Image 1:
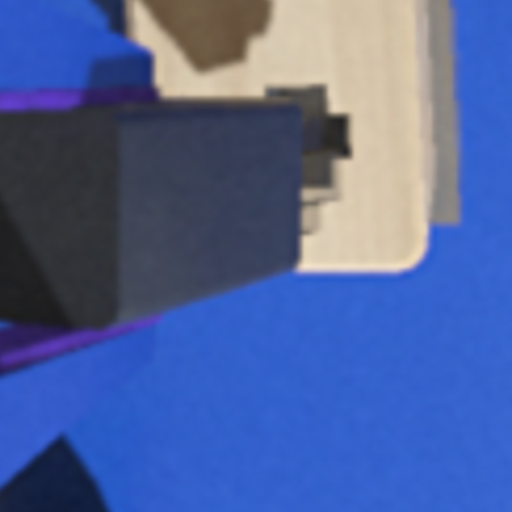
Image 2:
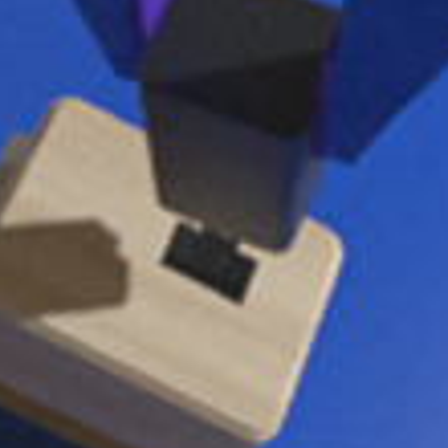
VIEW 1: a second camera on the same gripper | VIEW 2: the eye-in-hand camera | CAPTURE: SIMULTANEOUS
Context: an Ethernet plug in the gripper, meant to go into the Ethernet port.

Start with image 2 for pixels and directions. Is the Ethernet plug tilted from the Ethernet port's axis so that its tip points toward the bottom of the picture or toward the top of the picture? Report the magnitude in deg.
up, 6 degrees
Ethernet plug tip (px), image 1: [291, 172]
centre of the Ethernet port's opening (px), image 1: [299, 137]
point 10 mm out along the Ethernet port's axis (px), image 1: [287, 167]
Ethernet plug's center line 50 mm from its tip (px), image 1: [52, 213]
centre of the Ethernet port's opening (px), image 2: [209, 262]
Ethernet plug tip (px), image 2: [242, 216]
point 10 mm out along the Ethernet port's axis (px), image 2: [235, 234]
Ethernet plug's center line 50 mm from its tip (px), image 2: [242, 57]
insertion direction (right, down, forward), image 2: [-0.34, 0.44, 0.83]
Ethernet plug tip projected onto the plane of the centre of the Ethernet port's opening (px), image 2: [208, 254]
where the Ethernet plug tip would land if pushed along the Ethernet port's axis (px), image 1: [307, 132]
